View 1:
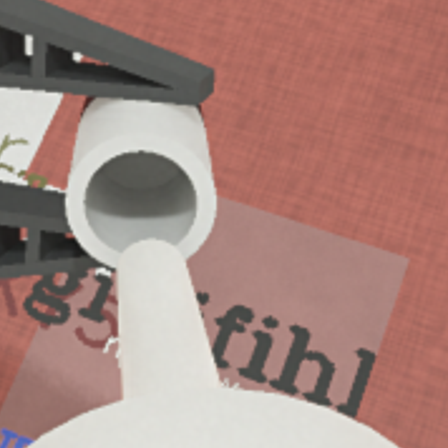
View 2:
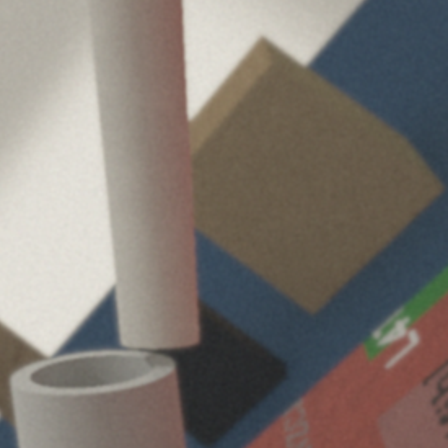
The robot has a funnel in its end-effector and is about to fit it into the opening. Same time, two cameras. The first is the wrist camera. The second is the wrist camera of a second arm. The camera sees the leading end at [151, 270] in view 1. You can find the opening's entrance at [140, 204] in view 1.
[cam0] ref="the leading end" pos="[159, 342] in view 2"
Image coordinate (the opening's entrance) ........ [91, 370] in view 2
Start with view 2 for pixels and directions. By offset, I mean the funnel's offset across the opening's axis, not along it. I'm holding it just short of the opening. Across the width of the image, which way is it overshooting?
To the right.
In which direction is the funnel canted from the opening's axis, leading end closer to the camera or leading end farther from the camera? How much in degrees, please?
4° closer
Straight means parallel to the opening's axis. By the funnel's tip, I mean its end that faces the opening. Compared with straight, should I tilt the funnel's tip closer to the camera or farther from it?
Farther from the camera.
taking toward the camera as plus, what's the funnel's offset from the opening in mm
-2.4 mm
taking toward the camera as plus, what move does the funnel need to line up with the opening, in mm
+2.4 mm
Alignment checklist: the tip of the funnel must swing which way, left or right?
right
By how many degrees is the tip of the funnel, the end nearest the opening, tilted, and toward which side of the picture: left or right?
3° to the left
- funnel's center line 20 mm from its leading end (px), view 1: [162, 339]
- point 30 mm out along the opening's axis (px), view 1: [139, 287]
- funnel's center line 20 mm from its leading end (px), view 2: [148, 183]
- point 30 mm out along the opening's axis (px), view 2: [60, 131]
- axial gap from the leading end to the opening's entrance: 2.2 mm
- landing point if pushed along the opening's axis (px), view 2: [161, 359]
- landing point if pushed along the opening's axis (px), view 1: [151, 265]
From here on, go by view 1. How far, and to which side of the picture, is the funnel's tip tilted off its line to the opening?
4° to the left
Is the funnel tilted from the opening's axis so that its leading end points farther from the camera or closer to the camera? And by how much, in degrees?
4° closer
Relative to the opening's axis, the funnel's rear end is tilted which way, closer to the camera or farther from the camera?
farther
